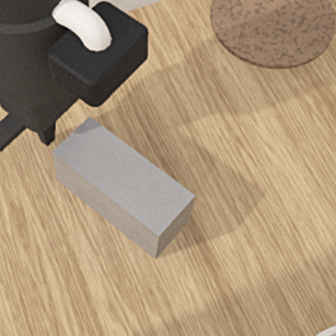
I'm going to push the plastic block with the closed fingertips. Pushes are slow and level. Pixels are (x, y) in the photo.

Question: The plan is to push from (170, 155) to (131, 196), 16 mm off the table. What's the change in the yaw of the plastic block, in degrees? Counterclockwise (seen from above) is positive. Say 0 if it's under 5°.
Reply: -15
